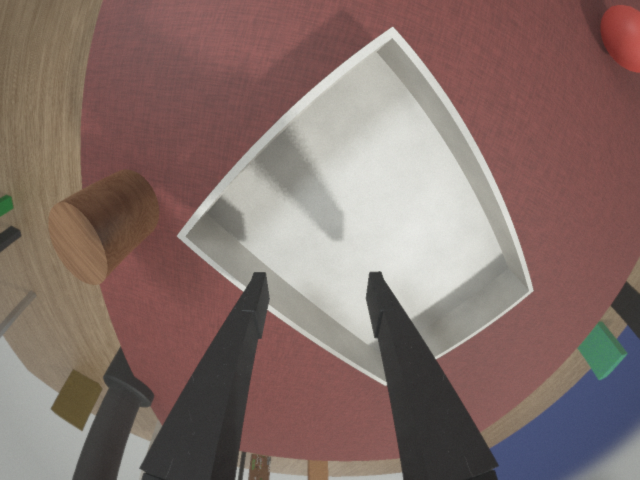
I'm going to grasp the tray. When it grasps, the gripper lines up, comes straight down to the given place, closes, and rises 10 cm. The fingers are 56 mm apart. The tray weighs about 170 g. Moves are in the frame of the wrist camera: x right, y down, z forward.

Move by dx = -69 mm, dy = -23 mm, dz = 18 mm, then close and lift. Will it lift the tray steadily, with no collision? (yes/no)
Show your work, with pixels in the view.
Open fingertips: [178, 244] and [253, 244]
Their height above the table: 12 mm
Way in: clear.
The fingers overlap it by 25 mm from their tips.
Width at the pads: 23 mm
Once gripped, the pads press on it head-on.
Weight: about 170 g
Center of mass: [388, 250], 106 mm horizontally from the middle of where it's gripped
The pads can hold that.
Answer: yes
